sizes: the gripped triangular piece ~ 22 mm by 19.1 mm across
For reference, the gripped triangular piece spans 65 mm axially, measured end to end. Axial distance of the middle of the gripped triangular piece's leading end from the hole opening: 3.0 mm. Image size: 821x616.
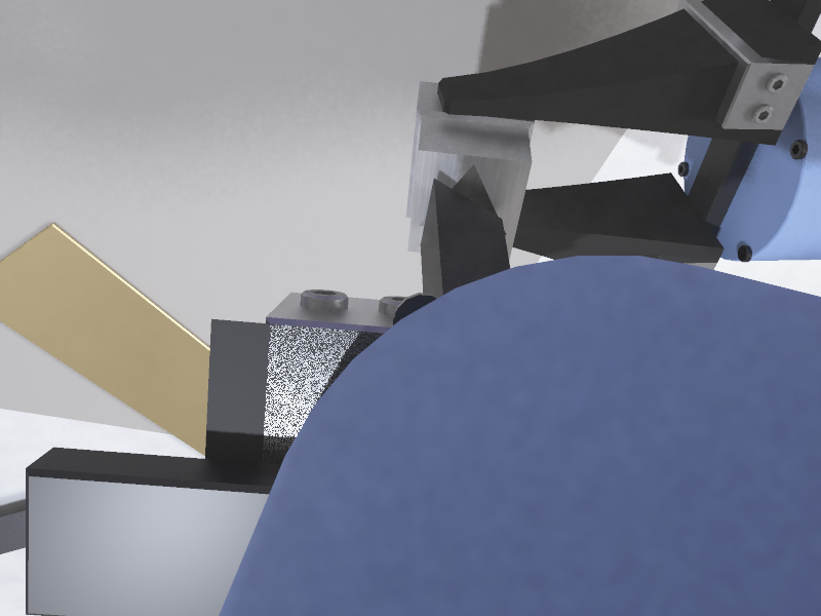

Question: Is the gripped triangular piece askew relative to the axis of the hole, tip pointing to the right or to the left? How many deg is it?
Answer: 5° left
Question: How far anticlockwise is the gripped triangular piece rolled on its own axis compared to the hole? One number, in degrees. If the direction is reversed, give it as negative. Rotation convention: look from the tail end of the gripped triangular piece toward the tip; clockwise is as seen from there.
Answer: 27
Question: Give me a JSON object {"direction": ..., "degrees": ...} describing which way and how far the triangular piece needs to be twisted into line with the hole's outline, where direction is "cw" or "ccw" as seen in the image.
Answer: {"direction": "cw", "degrees": 27}
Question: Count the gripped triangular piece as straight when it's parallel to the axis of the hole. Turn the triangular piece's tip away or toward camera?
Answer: away
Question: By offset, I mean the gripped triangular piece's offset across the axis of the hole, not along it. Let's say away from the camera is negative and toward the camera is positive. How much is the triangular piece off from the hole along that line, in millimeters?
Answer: +1 mm
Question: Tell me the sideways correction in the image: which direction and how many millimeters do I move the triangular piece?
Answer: Right, 4 mm
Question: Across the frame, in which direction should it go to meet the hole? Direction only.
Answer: right
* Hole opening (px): x=466, y=209
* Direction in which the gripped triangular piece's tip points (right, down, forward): [-0.03, -0.76, 0.65]
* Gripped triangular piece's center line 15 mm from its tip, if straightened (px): x=450, y=251
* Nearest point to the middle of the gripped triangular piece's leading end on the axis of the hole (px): x=466, y=216
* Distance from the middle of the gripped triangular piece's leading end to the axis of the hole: 4 mm
